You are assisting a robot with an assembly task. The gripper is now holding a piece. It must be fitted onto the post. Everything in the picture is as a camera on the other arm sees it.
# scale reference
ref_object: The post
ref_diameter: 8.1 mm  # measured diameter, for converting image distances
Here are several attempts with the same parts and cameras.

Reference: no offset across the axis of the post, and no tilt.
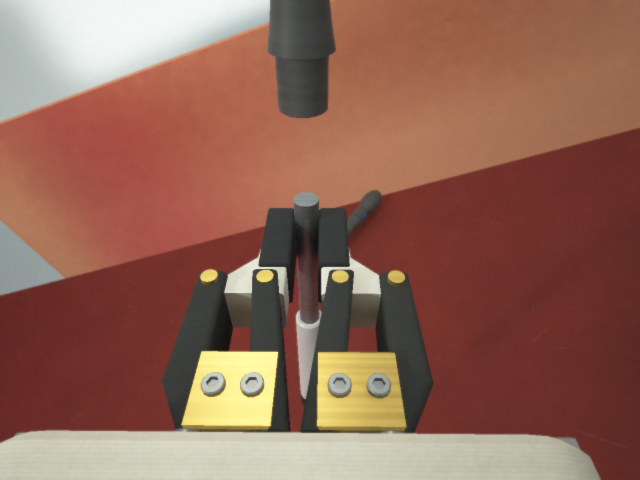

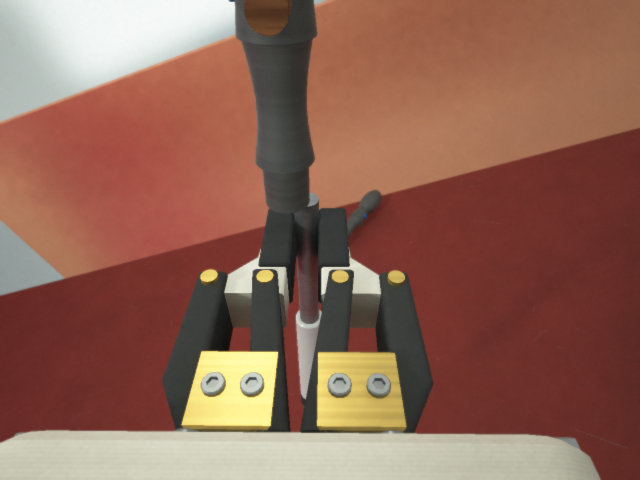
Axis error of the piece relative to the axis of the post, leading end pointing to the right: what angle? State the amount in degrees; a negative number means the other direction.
0
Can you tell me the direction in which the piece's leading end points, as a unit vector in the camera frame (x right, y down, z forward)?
[0.00, 0.76, 0.65]

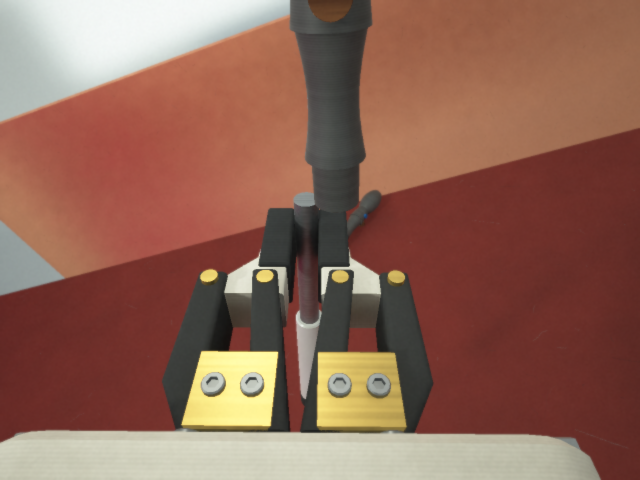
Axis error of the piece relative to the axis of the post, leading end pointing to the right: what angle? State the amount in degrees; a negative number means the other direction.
3
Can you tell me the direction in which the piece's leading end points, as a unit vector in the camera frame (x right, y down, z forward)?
[0.05, 0.79, 0.62]

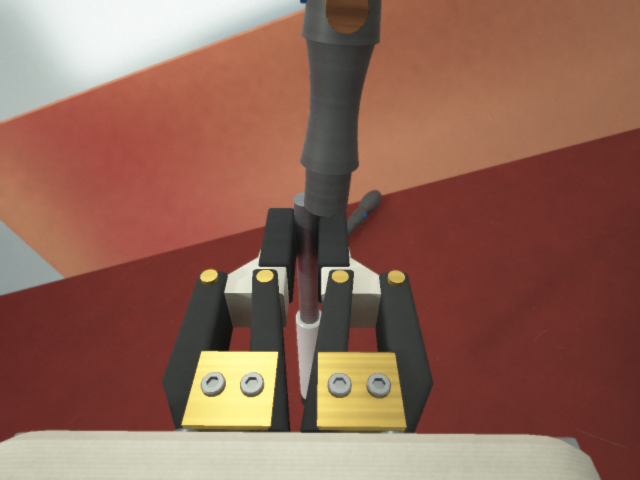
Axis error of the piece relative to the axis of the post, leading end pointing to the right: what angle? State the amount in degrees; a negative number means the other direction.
-4
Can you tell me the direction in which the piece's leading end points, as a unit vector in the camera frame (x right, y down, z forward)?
[-0.07, 0.81, 0.59]

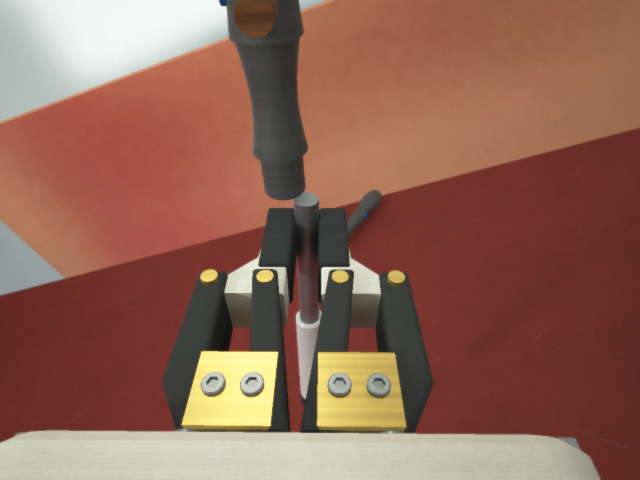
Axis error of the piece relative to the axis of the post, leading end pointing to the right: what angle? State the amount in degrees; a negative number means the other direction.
2
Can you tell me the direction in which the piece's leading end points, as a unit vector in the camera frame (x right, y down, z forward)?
[0.04, 0.74, 0.67]

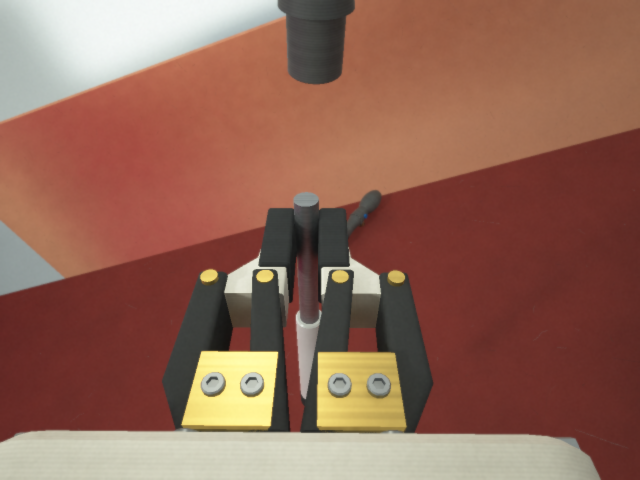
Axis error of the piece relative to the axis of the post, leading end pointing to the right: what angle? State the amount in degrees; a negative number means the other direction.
-2
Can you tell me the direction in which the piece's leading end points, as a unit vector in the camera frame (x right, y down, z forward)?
[-0.03, 0.64, 0.76]

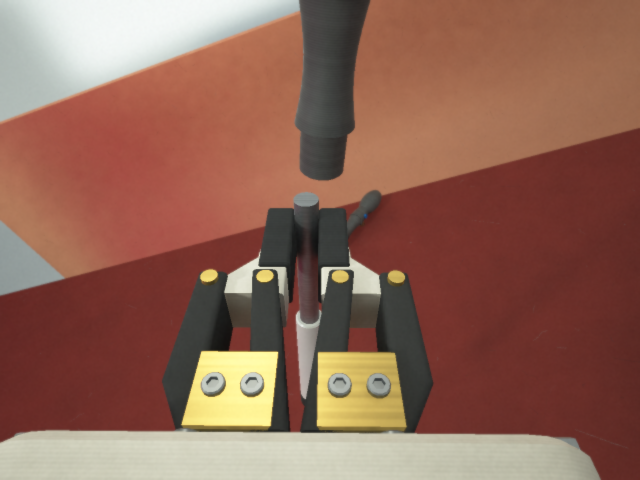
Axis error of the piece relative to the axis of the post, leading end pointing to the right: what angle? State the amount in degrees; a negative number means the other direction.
-4
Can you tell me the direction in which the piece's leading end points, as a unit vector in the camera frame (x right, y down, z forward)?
[-0.06, 0.73, 0.68]

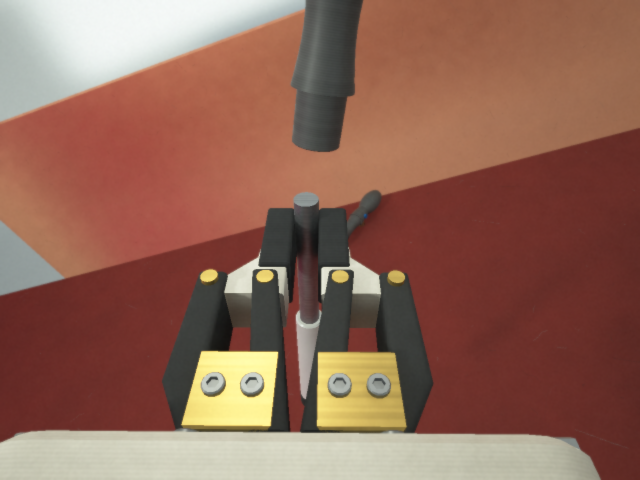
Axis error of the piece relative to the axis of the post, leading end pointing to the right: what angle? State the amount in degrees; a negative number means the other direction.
-8
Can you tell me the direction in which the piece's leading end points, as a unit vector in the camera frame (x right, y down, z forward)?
[-0.13, 0.84, 0.52]
